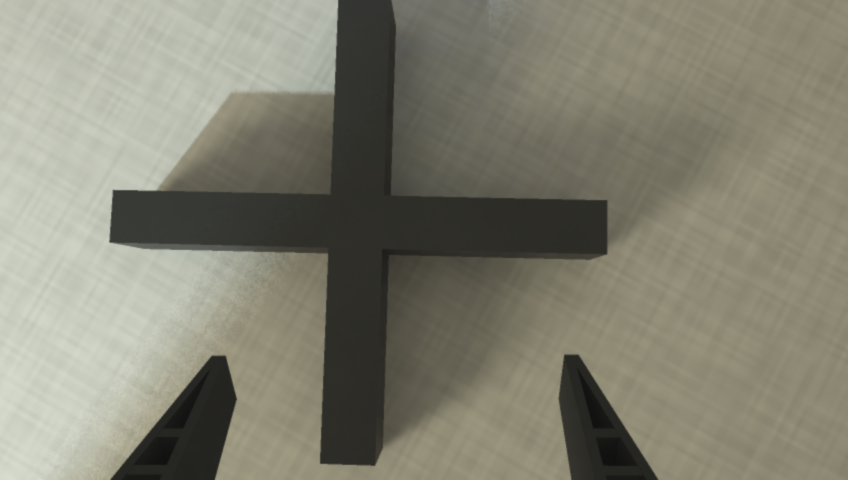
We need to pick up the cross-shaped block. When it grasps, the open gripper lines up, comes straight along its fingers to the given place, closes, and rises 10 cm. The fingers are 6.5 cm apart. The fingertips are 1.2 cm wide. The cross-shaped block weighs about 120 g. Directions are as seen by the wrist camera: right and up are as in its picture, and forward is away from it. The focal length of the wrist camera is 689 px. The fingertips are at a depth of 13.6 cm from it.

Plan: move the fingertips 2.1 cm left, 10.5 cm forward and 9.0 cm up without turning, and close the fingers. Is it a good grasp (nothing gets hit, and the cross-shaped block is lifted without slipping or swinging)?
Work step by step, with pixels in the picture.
Open fingertips: (255, 61) and (440, 58)
Their height above the table: 1.0 cm
Way in: clear.
The fingers overlap it by 2.6 cm from their tips.
Width at the pads: 1.7 cm
Once gripped, the pads press on it head-on.
Weight: about 120 g
Center of mass: (361, 226)
The pads can hold that.
Answer: Yes

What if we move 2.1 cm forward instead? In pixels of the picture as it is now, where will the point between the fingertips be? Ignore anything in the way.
(399, 358)

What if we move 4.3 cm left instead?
(174, 377)

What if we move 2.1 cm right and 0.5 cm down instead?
(503, 405)
